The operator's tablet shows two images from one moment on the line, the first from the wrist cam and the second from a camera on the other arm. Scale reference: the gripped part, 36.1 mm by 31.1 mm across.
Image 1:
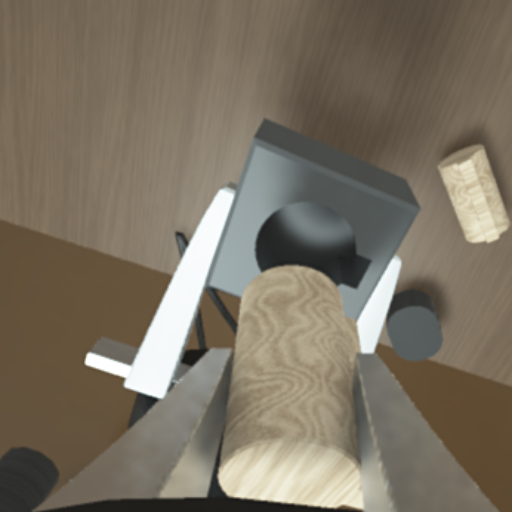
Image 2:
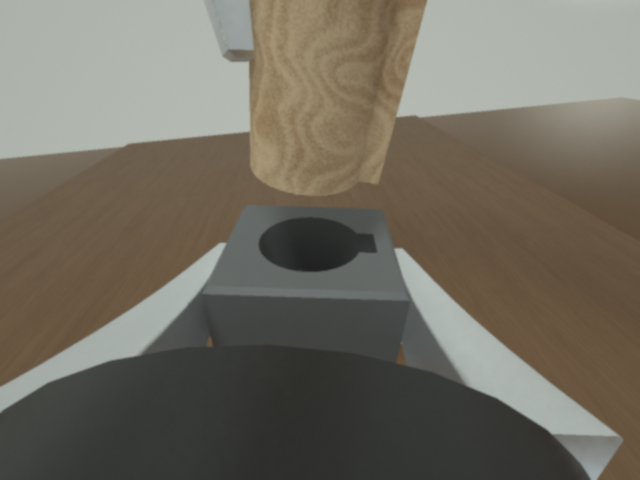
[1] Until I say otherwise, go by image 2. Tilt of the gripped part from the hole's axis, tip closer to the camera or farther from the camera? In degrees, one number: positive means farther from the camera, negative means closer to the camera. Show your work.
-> If it were straight, the gripped part would be seen about 70° from end-on
It's seen about 63° from end-on
Its back end leans 70 - 63 = 7° closer to the camera, so its tip points farther from the camera
Answer: 7

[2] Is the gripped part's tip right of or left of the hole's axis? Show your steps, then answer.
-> Tip at [306, 168], hole at [310, 241]
Gap along the axis ≈ 28.5 mm
Pushed straight in, it lands at [306, 251]
Its miss has a component of 3.9 px left
Scale that way ≈ 2.94 px/mm
Offset = 3.9 / 2.94 = 1.3 mm
Answer: Left

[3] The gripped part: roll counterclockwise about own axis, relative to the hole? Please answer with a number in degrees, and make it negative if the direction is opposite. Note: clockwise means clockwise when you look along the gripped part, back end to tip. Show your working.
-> Across its tip, its midline runs from [245, 158] to [366, 177]
Matched to the hole, that would run from [244, 160] to [366, 175]
So it's rolled about 3° clockwise
Answer: -3

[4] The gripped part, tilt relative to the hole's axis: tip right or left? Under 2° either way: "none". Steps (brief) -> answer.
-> Tip at [306, 168]
30 mm back along its center line: [318, 48]
If it were straight, that would be at [305, 46]
The difference has a component of 12.3 px right
At about 4.31 px/mm, that's 12.3 / 4.31 = 2.9 mm
Its back end leans asin(2.9 / 30) = 6° that way, so its tip points left
Answer: Left

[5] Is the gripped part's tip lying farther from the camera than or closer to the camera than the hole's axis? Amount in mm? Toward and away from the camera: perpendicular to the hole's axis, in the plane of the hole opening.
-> Closer, 6.3 mm

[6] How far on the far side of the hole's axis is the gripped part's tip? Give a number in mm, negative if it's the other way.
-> -6.3

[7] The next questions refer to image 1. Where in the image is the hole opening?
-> [305, 252]

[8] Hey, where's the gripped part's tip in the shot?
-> [291, 306]

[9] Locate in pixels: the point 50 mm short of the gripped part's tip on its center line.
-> [290, 443]

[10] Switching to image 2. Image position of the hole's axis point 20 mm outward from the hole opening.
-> [310, 187]

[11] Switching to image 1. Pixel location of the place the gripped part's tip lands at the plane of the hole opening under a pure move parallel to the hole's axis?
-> [295, 266]

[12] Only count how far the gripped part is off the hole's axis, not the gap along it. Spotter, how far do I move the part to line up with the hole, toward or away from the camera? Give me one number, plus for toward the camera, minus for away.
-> +5.8 mm

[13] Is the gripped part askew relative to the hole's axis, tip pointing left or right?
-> Left

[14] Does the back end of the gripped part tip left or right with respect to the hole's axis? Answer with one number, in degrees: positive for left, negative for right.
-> -3
